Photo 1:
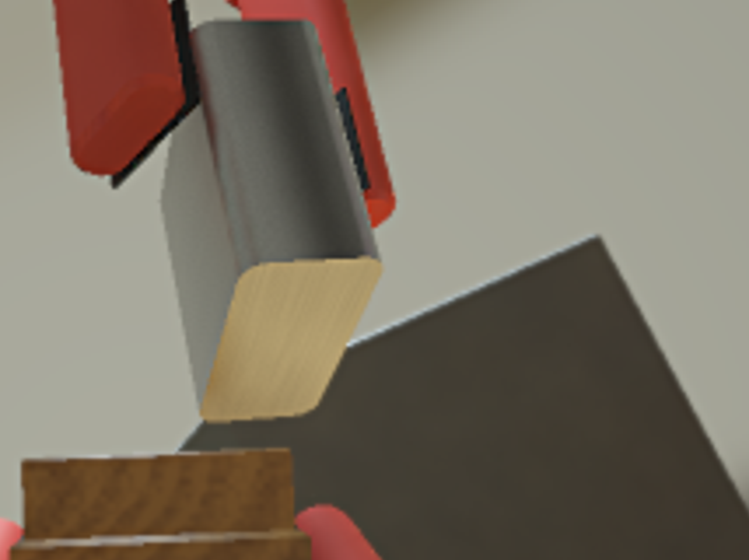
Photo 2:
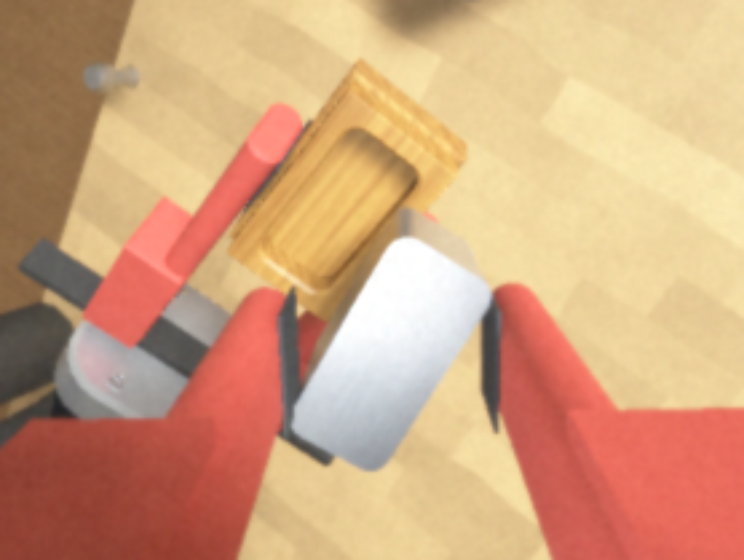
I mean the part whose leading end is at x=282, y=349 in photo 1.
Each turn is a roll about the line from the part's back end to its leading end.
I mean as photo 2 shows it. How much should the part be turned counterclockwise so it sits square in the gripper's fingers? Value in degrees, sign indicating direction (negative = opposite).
+32

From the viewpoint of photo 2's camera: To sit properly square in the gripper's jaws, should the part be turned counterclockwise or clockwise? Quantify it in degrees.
counterclockwise, 32 deg

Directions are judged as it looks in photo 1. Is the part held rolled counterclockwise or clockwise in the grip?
counterclockwise

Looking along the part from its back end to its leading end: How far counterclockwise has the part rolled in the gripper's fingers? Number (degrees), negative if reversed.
-32
